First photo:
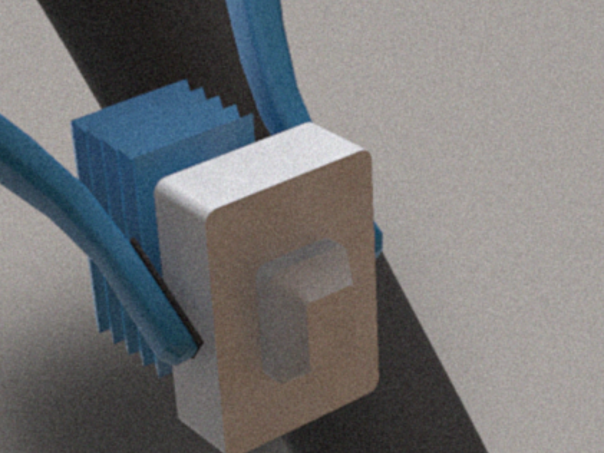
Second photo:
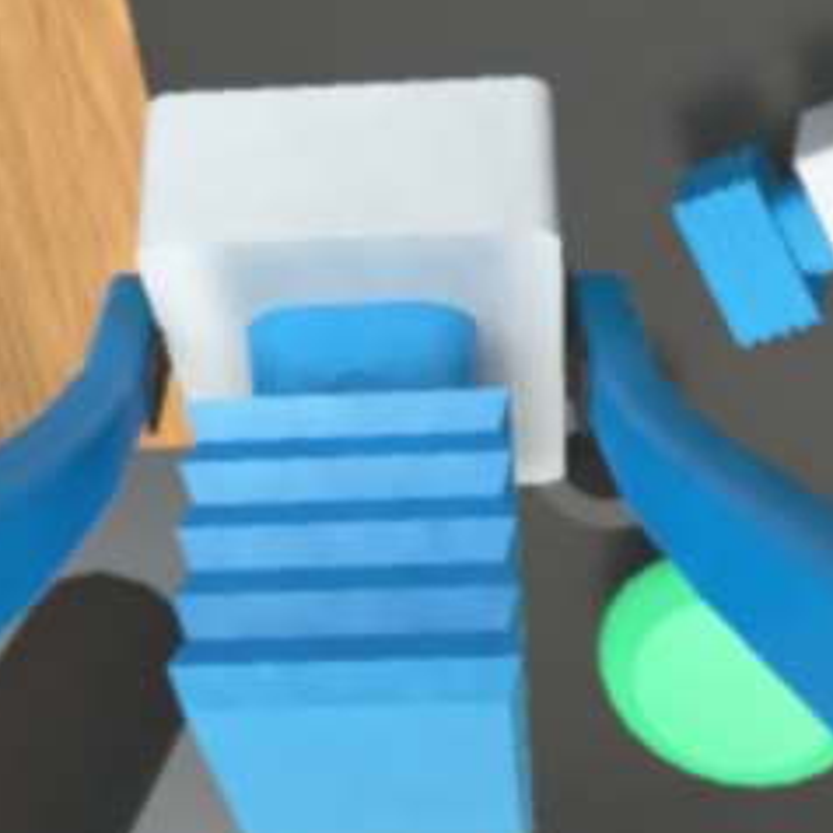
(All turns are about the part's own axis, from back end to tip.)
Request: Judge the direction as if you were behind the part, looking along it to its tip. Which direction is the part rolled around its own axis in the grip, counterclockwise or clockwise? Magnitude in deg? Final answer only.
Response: 5° counterclockwise

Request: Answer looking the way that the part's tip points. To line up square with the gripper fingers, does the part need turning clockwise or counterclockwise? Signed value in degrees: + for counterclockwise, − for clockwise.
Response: -5

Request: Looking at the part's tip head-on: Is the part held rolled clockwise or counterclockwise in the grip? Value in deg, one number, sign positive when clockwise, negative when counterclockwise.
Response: +5
